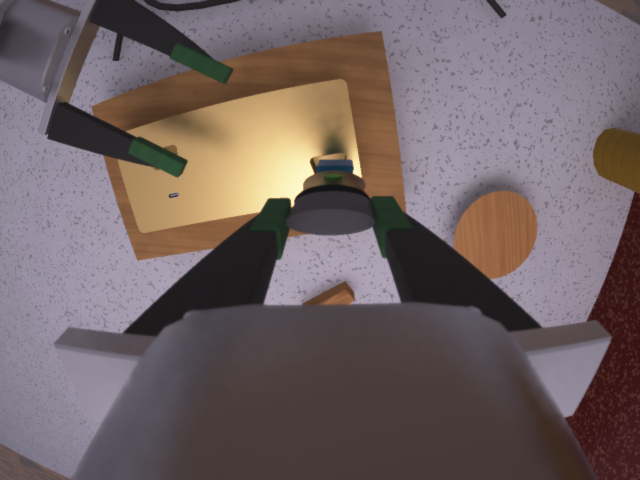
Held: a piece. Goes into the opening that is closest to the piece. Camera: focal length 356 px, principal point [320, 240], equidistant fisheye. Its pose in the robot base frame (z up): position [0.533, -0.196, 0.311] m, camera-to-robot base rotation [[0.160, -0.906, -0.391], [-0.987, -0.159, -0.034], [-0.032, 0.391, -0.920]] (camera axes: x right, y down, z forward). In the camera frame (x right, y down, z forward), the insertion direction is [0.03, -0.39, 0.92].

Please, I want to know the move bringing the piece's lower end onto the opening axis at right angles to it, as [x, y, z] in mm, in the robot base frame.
[-1.0, 4.3, 0.0]
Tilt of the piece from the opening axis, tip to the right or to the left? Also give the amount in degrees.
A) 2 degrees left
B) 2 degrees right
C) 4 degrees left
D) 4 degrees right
B
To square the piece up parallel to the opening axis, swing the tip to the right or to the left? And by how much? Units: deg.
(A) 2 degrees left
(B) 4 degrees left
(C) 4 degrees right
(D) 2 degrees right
A
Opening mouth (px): [329, 165]
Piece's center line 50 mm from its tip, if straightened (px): [336, 187]
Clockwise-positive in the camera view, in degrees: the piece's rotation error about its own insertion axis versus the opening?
8°
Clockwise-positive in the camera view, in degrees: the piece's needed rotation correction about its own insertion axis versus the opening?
-8°
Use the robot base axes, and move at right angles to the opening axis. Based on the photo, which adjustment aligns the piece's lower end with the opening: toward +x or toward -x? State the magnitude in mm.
-x, 1.0 mm
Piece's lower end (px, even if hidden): [335, 168]
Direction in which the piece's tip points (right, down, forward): [0.06, -0.35, 0.94]
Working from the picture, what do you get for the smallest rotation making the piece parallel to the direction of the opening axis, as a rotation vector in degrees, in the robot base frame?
[2, -2, 0]
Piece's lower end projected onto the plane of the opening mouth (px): [335, 165]
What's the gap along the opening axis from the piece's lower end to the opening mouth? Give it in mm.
Can't tell exactly when looking along the axis: about 0 to 16 mm. A look from the side would settle it.
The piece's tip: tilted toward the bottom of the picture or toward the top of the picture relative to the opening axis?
Down
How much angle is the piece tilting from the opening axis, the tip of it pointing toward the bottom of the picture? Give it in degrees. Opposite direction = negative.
3
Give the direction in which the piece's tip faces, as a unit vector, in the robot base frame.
[-0.04, -0.03, -1.00]
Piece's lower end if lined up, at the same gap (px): [329, 168]
